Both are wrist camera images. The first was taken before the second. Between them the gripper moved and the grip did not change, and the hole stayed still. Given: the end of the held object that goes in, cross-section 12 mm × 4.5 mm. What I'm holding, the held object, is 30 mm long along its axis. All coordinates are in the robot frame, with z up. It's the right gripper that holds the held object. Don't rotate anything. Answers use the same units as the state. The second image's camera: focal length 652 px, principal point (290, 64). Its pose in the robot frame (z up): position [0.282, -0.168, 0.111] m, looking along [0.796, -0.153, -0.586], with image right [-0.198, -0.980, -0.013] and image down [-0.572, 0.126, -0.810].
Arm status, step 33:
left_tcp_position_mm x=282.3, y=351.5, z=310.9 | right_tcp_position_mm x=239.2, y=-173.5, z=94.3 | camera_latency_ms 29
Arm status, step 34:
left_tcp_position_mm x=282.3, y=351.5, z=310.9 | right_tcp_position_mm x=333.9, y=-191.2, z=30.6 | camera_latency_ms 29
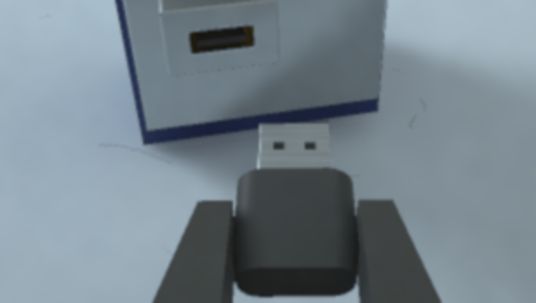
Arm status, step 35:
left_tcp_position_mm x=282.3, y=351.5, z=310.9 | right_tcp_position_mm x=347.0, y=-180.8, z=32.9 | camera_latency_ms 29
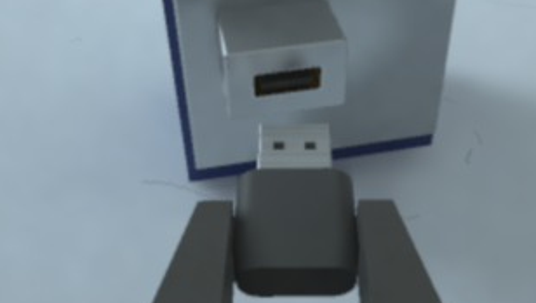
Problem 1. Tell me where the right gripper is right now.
x=347.0, y=-180.8, z=32.9

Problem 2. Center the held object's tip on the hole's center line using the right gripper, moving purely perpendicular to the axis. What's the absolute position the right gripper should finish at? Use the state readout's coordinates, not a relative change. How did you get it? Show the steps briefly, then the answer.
Now at x=347.0, y=-180.8, z=32.9
Move by x=0.0, y=-0.6, z=4.5
x: 347.0 + 0.0 = 347.0
y: -180.8 - 0.6 = -181.4
z: 32.9 + 4.5 = 37.4
So: x=347.0, y=-181.4, z=37.4

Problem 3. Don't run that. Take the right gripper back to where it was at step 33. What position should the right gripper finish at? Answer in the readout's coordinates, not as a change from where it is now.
x=239.2, y=-173.5, z=94.3

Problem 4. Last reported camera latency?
29 ms
